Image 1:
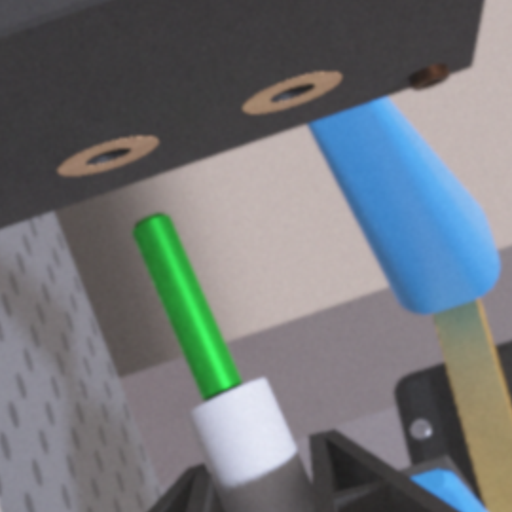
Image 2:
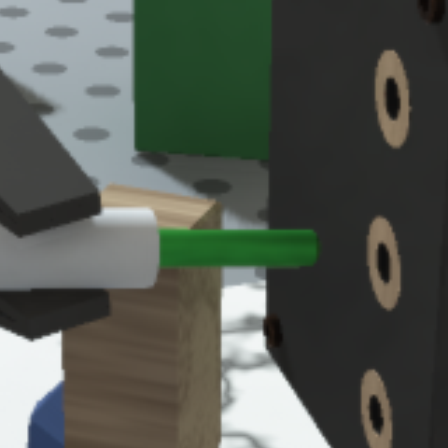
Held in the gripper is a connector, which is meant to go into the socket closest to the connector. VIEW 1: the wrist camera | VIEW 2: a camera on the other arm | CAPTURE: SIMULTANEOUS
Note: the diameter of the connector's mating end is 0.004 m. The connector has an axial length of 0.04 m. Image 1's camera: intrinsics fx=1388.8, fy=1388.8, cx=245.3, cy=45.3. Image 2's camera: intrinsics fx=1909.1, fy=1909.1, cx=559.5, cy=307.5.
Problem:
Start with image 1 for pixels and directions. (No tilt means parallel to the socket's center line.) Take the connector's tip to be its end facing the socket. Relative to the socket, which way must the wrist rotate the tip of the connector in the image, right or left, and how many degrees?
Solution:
Right, 6 degrees
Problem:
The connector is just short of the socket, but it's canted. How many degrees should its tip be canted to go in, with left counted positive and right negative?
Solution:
-6°
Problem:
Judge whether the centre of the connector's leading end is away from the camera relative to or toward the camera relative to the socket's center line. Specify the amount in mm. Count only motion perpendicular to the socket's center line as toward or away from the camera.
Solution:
toward, 2 mm
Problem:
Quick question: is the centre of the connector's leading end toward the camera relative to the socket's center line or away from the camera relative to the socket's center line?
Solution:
toward
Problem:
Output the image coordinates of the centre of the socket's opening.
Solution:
[108, 156]
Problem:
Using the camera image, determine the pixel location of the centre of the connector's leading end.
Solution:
[148, 218]
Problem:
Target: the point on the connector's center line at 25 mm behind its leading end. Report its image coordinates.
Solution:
[256, 470]
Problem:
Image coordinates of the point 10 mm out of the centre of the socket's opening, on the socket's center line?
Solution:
[137, 253]
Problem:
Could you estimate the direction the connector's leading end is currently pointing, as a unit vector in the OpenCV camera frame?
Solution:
[-0.41, -0.87, 0.29]
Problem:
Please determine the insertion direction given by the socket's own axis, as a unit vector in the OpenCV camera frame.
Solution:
[-0.31, -0.91, 0.28]
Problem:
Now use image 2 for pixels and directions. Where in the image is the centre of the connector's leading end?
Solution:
[315, 247]
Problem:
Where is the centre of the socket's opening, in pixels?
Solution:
[384, 263]
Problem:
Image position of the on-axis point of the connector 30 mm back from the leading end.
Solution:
[30, 248]
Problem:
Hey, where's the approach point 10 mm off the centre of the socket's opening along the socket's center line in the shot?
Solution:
[295, 273]
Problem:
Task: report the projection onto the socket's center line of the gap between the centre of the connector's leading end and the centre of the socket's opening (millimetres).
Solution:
7 mm
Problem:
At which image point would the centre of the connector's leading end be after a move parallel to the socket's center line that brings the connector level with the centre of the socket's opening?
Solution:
[381, 240]
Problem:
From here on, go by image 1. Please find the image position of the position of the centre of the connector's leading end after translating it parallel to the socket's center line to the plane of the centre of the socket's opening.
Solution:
[126, 146]
